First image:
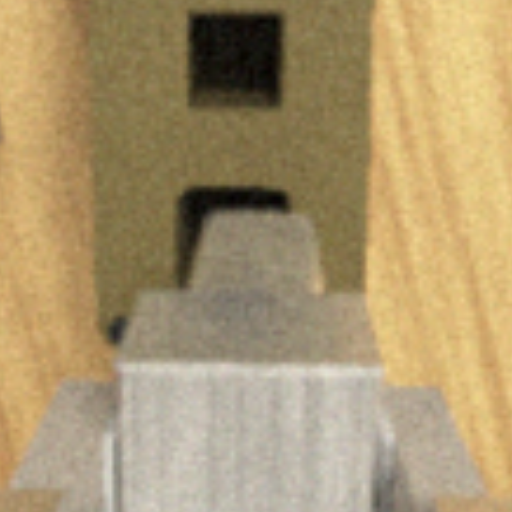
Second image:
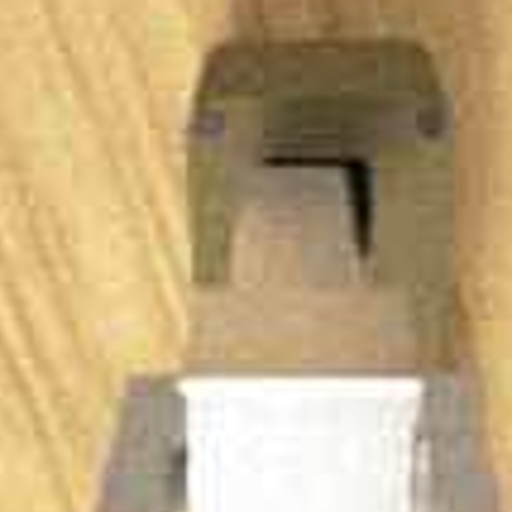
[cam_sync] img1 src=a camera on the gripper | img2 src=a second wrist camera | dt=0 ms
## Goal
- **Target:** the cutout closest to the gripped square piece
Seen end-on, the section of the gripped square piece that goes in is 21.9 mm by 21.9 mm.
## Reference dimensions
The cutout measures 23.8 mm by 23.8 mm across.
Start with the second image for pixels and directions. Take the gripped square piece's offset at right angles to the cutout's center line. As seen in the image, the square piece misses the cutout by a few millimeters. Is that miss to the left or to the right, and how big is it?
To the left, 5.0 mm

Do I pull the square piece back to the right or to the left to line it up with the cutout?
right

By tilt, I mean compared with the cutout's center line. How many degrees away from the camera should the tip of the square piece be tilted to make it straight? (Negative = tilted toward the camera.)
-2°

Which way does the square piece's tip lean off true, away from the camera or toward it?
Away

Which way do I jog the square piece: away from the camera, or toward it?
away

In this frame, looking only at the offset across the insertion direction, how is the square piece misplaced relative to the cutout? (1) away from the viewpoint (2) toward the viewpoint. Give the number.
2
